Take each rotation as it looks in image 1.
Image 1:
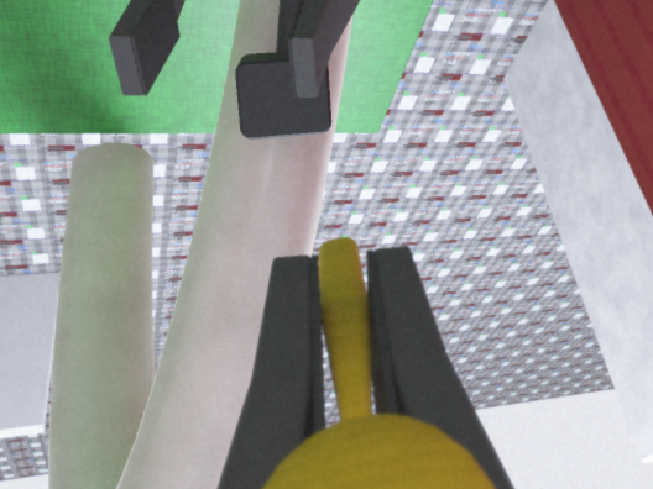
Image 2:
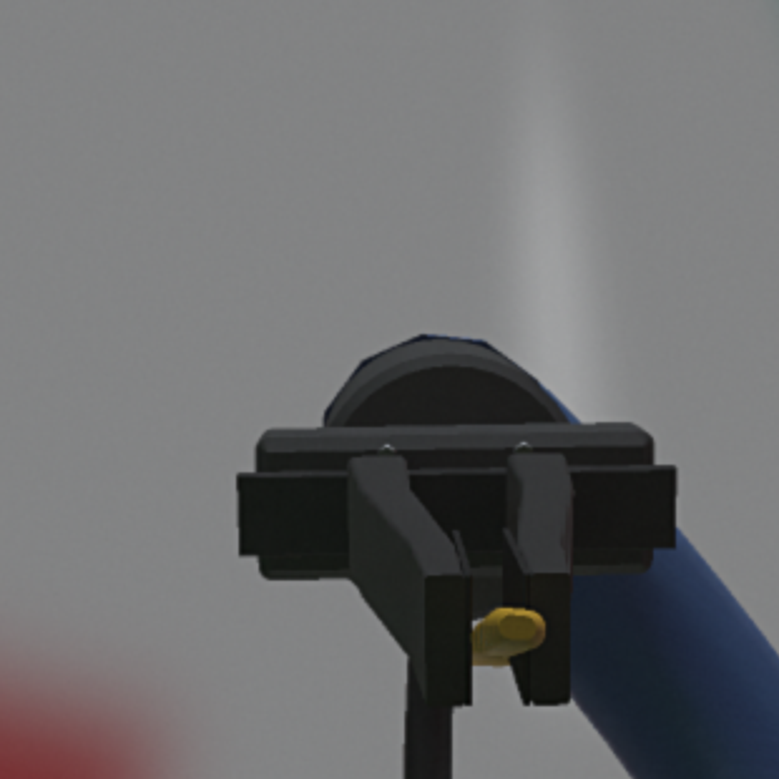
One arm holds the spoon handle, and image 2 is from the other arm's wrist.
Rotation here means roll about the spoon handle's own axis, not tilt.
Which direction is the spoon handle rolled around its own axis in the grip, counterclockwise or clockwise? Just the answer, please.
counterclockwise
